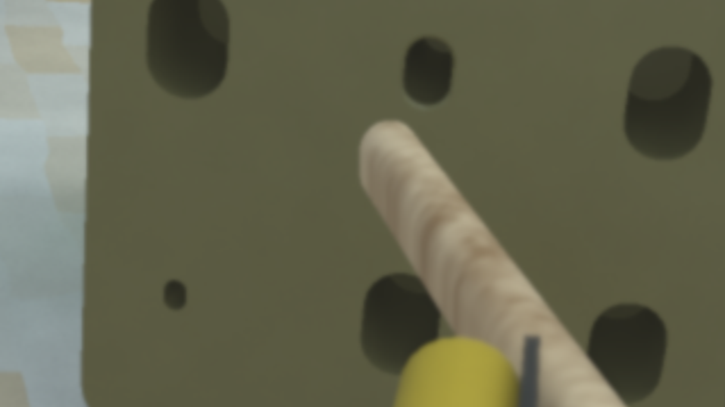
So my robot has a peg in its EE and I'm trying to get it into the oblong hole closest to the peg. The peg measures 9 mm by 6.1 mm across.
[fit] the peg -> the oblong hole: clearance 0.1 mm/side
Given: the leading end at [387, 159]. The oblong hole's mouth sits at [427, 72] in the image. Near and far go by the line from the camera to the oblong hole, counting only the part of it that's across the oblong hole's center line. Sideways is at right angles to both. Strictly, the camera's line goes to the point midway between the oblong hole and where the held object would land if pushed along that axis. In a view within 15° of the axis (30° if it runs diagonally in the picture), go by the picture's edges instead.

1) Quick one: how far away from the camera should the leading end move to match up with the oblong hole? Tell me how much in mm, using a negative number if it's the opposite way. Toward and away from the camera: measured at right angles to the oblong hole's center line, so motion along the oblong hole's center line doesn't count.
-0.6
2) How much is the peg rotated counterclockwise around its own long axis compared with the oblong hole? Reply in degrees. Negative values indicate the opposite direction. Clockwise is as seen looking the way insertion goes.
+5
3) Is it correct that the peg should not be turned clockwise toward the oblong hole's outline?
No
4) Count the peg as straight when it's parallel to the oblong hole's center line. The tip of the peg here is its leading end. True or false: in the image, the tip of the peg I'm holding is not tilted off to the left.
False
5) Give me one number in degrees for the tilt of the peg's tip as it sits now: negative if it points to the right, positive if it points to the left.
+20°
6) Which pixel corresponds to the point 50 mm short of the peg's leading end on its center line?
[540, 380]
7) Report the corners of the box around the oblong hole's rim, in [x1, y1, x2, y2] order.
[402, 38, 452, 106]
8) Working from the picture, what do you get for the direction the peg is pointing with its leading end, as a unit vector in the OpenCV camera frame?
[-0.31, -0.37, 0.88]
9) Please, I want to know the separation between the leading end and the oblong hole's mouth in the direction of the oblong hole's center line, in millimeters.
34.8 mm
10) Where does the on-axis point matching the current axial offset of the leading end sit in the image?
[396, 157]
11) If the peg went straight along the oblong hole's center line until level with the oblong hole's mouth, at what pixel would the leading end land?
[419, 74]
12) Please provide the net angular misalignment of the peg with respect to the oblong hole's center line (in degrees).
21°
